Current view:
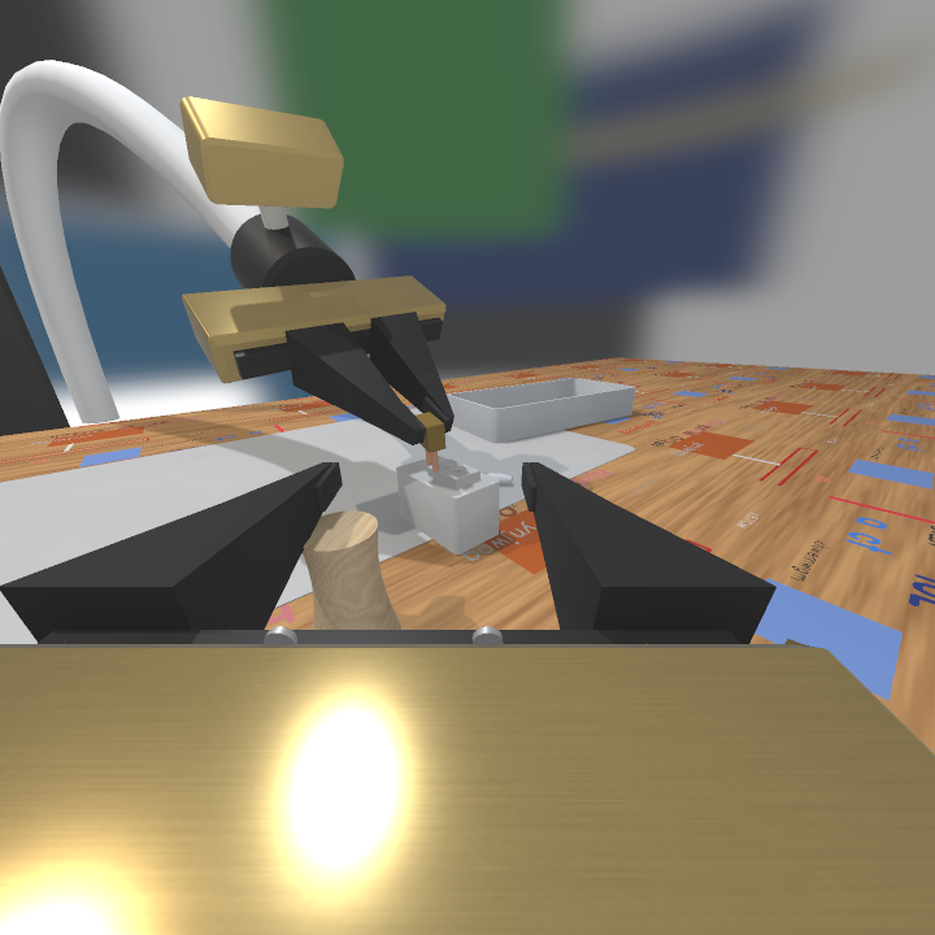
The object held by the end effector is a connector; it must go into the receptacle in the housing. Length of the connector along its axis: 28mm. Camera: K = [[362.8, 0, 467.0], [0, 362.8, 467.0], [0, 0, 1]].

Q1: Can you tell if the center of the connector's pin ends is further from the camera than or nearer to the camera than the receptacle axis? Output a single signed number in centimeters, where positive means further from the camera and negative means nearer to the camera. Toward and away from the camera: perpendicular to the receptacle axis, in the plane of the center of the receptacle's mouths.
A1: -0.35
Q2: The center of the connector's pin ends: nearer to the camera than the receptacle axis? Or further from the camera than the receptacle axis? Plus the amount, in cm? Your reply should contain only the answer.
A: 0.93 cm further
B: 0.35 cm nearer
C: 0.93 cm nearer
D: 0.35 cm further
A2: B
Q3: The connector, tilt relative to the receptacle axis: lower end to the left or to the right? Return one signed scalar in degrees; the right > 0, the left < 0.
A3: 1.2
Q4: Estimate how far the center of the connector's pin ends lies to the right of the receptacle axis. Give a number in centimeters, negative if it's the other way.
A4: -1.07
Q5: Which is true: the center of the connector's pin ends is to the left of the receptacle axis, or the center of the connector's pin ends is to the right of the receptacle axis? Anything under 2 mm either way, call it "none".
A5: Left
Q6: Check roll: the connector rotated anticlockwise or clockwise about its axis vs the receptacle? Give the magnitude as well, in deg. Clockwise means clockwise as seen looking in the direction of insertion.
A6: Unclear from this view: probably between 22.0° clockwise and 6.0° anticlockwise. A closer look or another angle would help.
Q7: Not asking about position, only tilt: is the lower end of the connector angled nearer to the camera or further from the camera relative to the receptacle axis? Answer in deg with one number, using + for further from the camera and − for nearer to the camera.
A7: 9.7
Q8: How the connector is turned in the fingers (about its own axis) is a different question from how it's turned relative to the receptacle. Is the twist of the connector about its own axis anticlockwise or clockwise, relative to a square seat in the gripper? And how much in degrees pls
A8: Can't tell exactly from this view: somewhere between 24.0° clockwise and 4.0° anticlockwise. I'd look again from closer, or from another side.
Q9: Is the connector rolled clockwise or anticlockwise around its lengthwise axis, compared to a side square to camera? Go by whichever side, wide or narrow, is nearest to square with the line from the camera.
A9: Anticlockwise
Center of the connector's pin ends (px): [432, 467]
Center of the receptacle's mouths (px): [453, 468]
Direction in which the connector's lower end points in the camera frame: [0.03, 0.86, 0.52]
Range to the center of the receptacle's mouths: 19.6 cm
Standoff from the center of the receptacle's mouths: 0.23 cm
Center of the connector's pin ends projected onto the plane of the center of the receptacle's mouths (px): [433, 471]
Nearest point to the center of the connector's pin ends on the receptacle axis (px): [453, 464]
